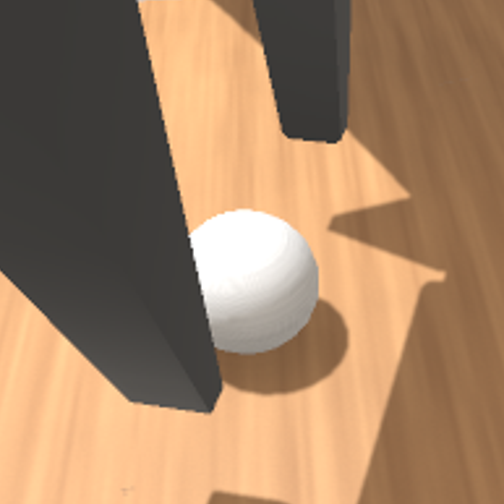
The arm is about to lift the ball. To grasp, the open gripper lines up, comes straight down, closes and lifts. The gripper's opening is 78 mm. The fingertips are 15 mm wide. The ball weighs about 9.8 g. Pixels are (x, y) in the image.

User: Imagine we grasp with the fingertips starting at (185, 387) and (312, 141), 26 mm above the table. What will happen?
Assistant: It slips out of the fingers as they lift.
